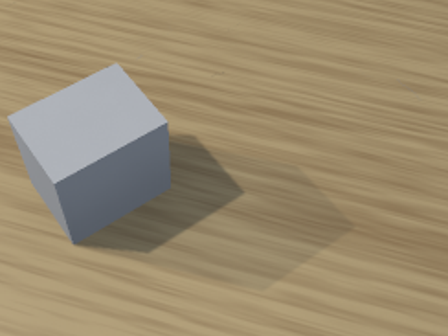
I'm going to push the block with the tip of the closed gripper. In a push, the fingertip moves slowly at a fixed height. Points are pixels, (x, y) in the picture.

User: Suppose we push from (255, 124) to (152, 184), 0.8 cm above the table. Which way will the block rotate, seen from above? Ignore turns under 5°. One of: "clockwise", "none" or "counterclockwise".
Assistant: clockwise
